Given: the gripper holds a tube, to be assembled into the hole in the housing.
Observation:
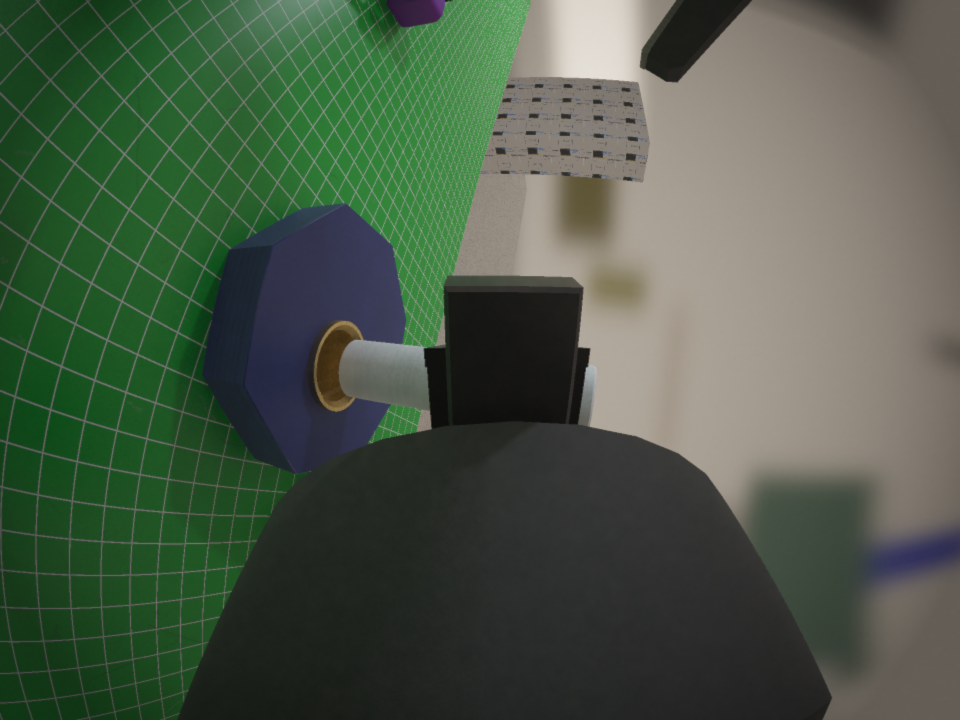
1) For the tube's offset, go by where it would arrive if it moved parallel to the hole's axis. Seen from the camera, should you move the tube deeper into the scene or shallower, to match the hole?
Shallower
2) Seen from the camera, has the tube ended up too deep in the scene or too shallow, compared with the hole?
Too deep
